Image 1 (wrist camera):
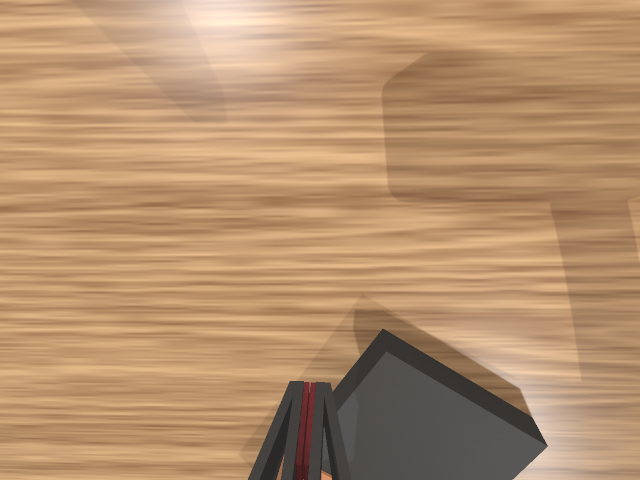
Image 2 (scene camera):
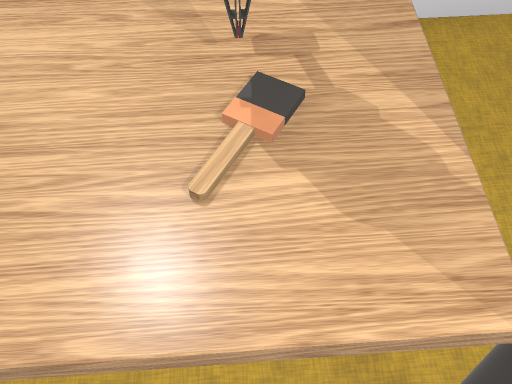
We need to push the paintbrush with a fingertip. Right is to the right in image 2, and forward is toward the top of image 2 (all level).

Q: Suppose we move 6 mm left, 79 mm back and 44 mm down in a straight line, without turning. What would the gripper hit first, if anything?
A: The paintbrush
